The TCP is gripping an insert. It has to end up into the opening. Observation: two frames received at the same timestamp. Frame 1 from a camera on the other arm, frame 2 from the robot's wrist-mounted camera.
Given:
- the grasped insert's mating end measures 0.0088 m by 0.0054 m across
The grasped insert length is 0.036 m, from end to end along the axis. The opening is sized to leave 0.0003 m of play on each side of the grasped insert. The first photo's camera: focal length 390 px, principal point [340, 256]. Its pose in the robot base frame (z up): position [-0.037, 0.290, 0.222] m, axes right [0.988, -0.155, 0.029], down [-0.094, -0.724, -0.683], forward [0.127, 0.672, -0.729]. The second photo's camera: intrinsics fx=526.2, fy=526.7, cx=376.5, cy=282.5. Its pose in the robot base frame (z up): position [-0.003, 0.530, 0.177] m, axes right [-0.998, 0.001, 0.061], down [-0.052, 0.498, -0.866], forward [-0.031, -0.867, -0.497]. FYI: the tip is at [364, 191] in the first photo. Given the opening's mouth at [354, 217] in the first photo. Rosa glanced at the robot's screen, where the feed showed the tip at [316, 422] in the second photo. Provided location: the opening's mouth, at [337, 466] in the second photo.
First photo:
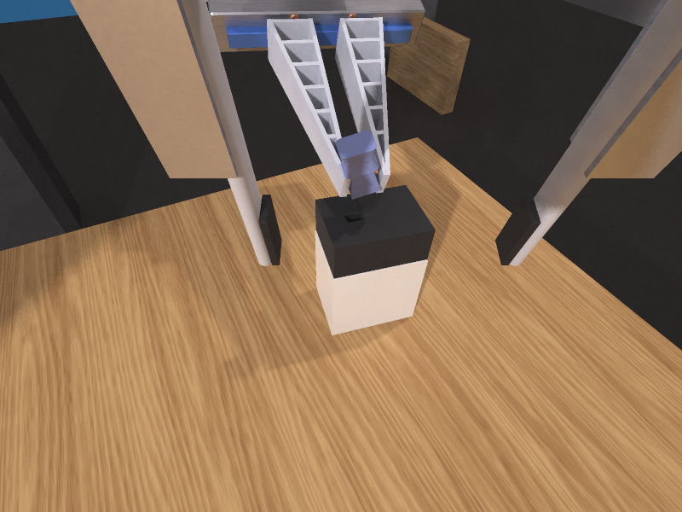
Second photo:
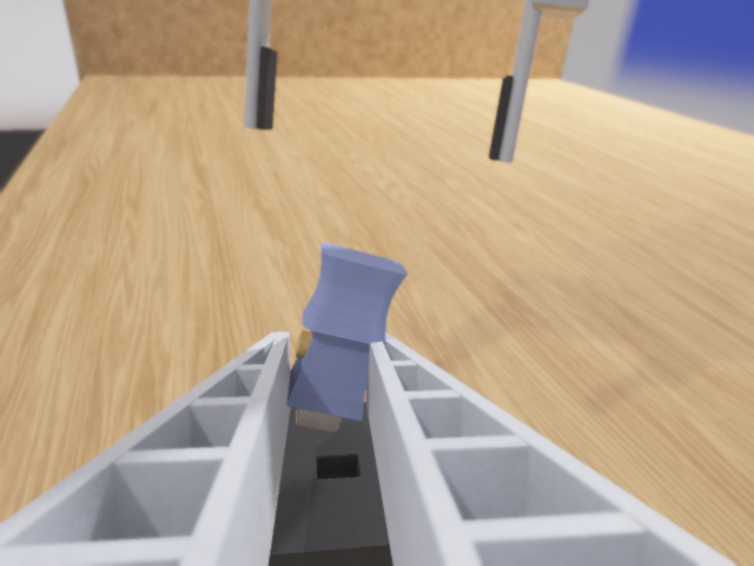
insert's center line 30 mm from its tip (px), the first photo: [357, 153]
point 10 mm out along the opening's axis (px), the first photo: [355, 202]
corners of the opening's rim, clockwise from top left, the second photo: [315, 457], [357, 454], [359, 475], [316, 478]
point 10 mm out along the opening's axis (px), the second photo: [338, 434]
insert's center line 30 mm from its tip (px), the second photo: [354, 288]
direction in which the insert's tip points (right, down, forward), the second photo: [-0.28, 0.93, 0.23]
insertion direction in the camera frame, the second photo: [-0.06, 0.87, 0.50]
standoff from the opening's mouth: 15 mm
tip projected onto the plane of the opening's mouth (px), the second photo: [315, 472]
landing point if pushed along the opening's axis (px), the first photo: [362, 213]

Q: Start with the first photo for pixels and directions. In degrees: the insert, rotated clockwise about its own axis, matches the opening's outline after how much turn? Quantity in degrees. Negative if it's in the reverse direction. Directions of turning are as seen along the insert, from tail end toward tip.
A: -3

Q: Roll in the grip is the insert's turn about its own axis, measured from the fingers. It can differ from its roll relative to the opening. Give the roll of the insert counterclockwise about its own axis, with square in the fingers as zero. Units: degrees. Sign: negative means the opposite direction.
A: 2

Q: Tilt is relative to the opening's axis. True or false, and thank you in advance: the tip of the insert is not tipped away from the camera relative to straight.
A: False

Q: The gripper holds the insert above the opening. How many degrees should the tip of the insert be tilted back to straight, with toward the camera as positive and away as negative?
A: +18°

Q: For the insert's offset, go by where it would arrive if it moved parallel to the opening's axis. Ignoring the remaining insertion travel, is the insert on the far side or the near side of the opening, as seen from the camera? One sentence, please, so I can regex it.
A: It is on the far side.

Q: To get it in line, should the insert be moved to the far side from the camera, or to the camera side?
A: To the camera side, 3 mm.

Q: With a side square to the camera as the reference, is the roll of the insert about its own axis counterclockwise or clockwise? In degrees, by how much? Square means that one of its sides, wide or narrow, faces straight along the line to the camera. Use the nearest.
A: counterclockwise, 8°

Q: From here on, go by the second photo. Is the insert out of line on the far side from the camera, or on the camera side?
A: On the camera side, 2 mm.

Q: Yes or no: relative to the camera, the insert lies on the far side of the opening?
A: No
